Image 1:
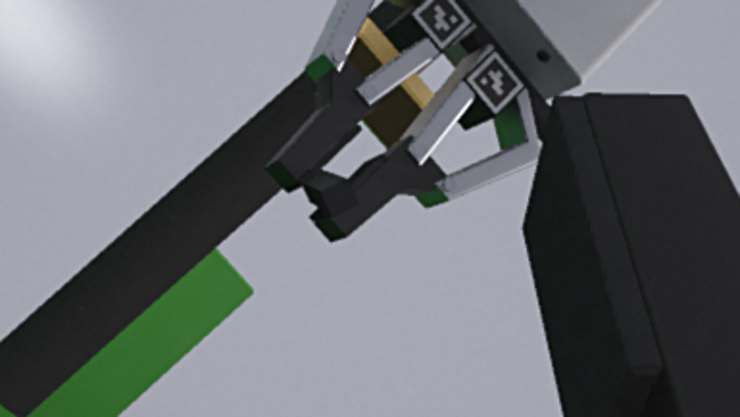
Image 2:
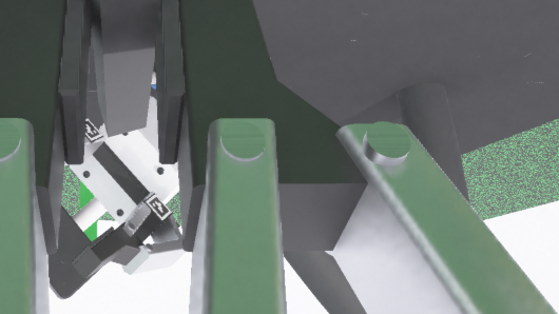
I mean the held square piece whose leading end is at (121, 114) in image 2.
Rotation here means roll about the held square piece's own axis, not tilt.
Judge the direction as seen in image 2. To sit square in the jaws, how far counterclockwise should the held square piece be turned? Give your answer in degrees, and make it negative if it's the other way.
-16
